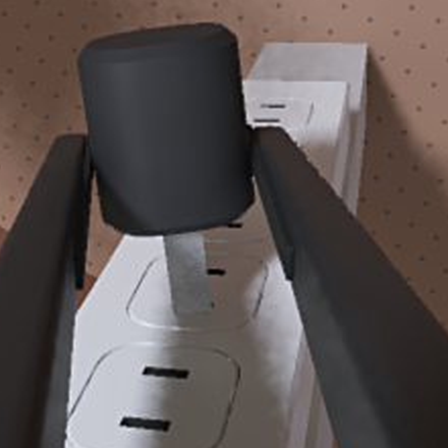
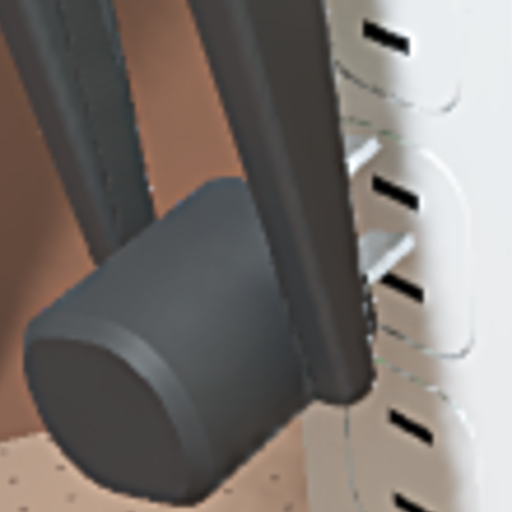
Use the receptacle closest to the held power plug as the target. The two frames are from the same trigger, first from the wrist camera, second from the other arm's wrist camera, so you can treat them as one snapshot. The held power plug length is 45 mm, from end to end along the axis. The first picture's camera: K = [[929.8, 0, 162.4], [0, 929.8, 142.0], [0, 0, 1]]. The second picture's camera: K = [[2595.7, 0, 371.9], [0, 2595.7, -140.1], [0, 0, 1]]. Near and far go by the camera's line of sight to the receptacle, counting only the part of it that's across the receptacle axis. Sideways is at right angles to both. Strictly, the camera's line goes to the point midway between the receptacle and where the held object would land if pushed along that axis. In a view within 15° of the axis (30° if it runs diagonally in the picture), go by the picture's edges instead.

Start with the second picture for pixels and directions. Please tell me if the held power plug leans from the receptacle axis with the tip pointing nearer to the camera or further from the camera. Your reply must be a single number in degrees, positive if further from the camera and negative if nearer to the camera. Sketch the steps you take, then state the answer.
If it were straight, the held power plug would be seen about 54° from end-on
It's seen about 53° from end-on
Its rear end leans 54 - 53 = 1° nearer to the camera, so its tip points further from the camera
So: 1

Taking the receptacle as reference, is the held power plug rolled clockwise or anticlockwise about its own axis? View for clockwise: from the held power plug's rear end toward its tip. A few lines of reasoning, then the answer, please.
Across its tip, its midline runs from (357, 133) to (395, 241)
Matched to the receptacle, that would run from (369, 136) to (383, 238)
So it's rolled about 15° anticlockwise
So: anticlockwise

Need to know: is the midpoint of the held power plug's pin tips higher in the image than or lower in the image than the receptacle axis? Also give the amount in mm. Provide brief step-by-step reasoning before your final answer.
Tip at (376, 188), receptacle at (398, 239)
Gap along the axis ≈ 2.7 mm
Pushed straight in, it lands at (393, 178)
Its miss has a component of 54.9 px toward the top of the picture
Scale that way ≈ 8.77 px/mm
Offset = 54.9 / 8.77 = 6.3 mm
So: higher, 6.3 mm

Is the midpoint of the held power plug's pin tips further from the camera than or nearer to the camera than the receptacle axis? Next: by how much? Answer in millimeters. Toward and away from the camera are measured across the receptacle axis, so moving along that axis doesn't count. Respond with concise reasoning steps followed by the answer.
The second picture: tip at (376, 188), receptacle at (398, 239)
The first picture: tip at (190, 297), receptacle at (199, 288)
Let g be the gap along the axis, d the offset away from the second picture's camera, and s the offset downward in the second picture
s ≈ -6.3 mm
In the second picture it looks -1.0 mm out along the axis: 0.81 g + 0.58 d + 0.01 s = -1.0
In the first picture it looks -1.6 mm across the axis (right is positive): 0.87 d - 0.5 s = -1.6
Solving: g = 2.8 mm, d = -5.5 mm
So: nearer, 5.5 mm

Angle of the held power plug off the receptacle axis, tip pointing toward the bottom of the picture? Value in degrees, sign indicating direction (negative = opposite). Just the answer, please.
-7

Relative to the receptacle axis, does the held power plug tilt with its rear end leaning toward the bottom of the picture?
yes

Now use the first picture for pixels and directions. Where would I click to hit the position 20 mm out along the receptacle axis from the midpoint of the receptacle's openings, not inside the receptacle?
(195, 186)

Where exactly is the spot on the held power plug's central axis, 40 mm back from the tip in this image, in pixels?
(159, 69)

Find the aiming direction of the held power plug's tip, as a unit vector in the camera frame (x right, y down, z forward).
[0.13, 0.96, 0.25]

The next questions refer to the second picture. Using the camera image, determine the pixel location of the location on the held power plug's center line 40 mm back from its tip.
(140, 389)

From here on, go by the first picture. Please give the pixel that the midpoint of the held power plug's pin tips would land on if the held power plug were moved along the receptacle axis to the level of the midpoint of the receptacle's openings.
(191, 311)

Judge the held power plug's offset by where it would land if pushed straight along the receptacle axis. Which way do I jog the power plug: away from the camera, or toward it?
away

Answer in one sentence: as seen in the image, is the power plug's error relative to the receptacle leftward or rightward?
Its error is leftward.

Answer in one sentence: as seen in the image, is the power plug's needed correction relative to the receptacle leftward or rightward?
Its needed correction is rightward.
